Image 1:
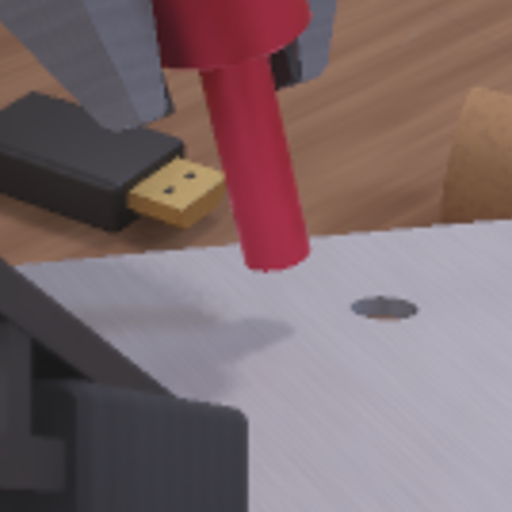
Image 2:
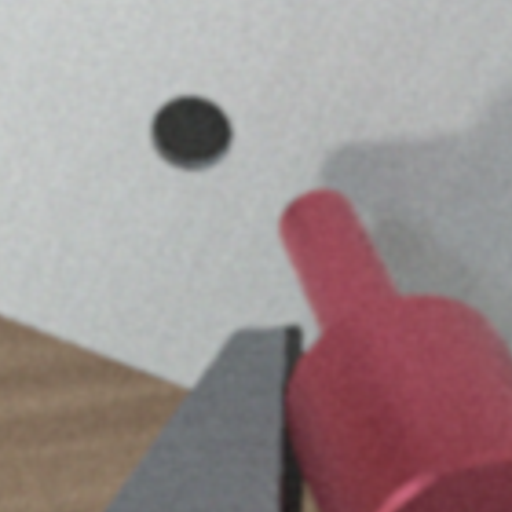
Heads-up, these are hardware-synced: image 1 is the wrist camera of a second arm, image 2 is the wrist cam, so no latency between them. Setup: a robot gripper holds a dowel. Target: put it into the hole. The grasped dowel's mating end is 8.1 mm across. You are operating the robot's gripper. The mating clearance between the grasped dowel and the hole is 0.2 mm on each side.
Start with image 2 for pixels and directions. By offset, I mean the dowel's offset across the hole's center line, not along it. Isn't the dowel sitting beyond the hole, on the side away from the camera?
Yes

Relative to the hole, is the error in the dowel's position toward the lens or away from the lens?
Away from the lens

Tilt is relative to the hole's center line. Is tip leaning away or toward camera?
toward

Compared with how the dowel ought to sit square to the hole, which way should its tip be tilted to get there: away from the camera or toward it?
Away from the camera

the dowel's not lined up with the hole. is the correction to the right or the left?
to the left

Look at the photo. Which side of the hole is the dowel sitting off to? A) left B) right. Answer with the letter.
B
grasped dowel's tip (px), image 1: (277, 255)
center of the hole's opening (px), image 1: (384, 308)
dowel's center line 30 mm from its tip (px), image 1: (223, 21)
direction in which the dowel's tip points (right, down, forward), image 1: [0.18, 0.81, 0.55]
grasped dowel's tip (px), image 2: (317, 225)
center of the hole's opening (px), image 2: (191, 133)
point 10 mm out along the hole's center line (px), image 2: (182, 174)
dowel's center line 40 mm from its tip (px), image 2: (440, 479)
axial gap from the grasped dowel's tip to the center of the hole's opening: 8.1 mm
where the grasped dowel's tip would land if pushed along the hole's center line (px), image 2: (319, 190)
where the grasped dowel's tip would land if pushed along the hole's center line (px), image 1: (275, 319)

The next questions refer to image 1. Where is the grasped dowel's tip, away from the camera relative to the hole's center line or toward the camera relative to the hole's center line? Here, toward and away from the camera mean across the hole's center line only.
toward
